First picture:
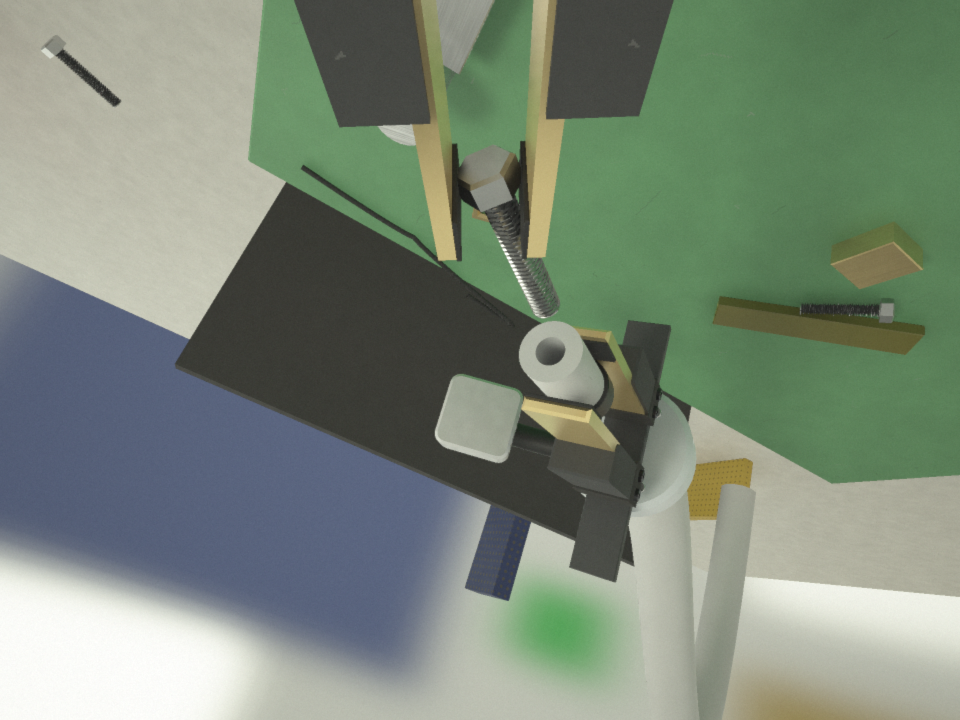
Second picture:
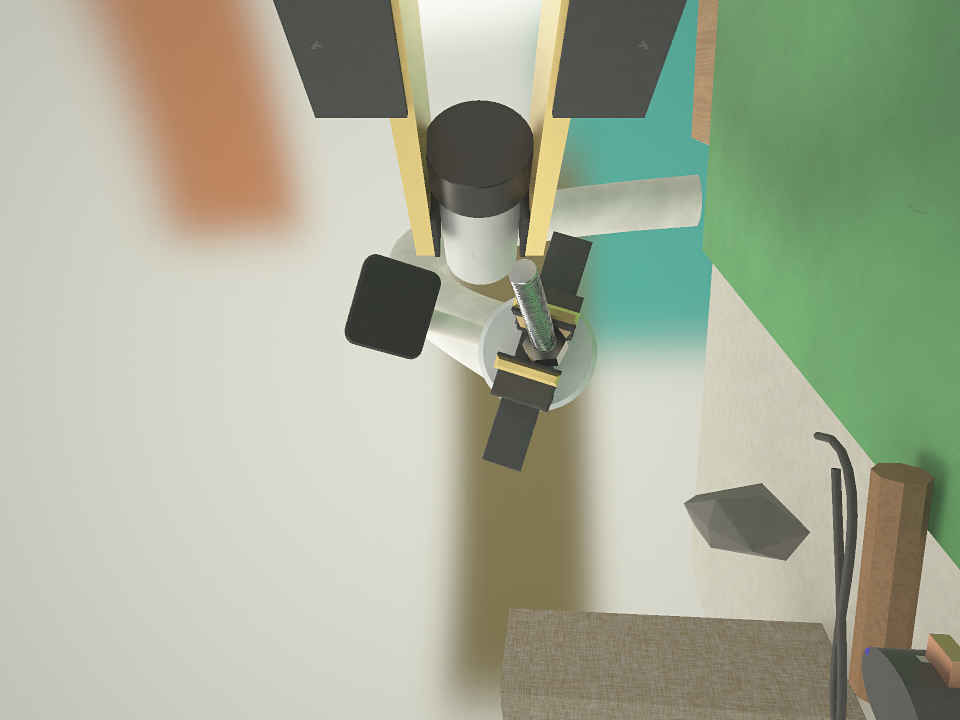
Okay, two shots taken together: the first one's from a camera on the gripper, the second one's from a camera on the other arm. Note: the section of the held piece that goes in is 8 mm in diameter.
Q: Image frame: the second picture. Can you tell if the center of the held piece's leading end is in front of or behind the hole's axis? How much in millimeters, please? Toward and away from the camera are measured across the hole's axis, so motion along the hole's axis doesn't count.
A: 2.0 mm in front

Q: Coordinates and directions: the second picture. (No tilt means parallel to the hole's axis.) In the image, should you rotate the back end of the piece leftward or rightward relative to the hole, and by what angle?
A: Leftward, 13°

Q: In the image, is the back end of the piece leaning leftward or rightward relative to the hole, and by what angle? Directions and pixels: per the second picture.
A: Rightward, 13°

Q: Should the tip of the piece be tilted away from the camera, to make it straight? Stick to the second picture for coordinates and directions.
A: No

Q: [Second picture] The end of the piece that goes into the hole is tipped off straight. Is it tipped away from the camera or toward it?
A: away
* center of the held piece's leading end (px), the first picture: [546, 307]
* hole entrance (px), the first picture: [550, 351]
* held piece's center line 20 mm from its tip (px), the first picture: [523, 256]
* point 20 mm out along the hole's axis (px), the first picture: [527, 320]
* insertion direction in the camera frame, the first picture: [0.38, 0.35, 0.86]
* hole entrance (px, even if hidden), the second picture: [481, 253]
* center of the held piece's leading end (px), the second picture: [522, 271]
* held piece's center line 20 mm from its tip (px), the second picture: [534, 309]
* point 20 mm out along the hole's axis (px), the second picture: [482, 290]
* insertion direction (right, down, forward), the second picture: [-0.01, -0.36, -0.93]
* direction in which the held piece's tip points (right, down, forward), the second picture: [-0.24, -0.42, -0.88]
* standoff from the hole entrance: 4.5 mm
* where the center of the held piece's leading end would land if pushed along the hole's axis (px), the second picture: [523, 261]
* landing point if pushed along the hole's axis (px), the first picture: [551, 314]
